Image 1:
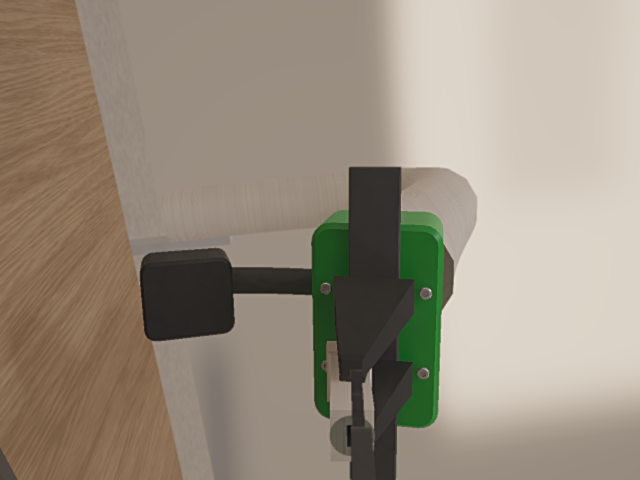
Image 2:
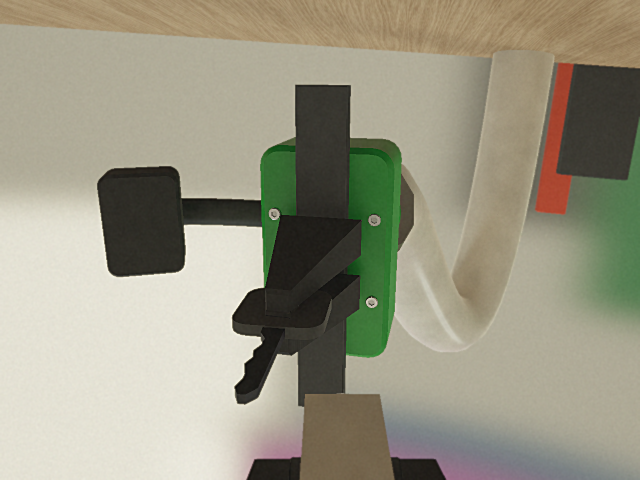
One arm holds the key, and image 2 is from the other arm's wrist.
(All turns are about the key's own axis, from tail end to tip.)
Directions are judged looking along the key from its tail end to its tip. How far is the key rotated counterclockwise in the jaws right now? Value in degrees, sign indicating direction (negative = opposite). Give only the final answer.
0

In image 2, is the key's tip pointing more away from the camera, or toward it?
Toward
